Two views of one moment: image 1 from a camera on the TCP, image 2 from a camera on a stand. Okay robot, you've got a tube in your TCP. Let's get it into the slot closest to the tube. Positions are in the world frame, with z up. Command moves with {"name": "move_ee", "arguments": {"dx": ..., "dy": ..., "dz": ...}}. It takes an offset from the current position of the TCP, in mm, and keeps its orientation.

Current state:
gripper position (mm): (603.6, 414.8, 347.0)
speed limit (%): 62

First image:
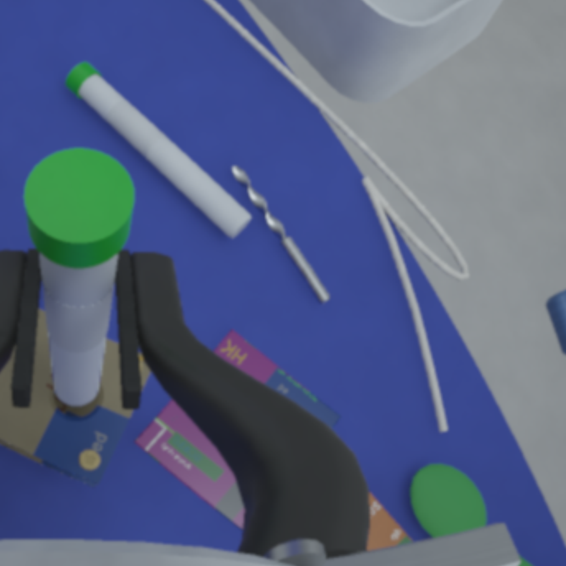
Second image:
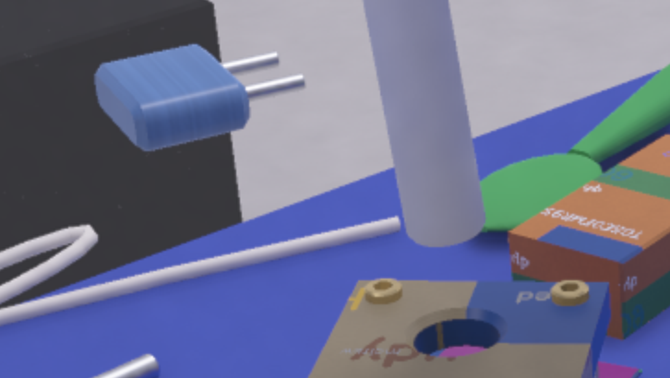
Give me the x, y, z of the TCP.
(603.6, 414.8, 347.0)
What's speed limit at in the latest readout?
62%
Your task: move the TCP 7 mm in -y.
{"name": "move_ee", "arguments": {"dx": 0.0, "dy": -7.0, "dz": 0.0}}
